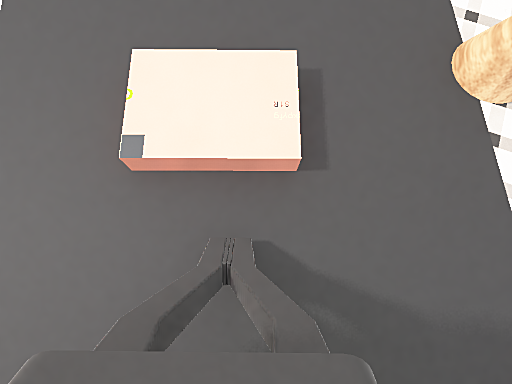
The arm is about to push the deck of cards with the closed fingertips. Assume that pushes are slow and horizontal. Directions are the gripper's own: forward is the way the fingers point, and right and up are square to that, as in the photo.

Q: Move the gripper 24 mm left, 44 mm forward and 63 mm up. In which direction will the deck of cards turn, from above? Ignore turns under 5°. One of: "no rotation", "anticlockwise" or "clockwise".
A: clockwise

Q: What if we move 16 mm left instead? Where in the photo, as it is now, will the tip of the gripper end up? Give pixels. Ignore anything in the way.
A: (196, 247)

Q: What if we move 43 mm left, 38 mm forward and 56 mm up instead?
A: (153, 116)
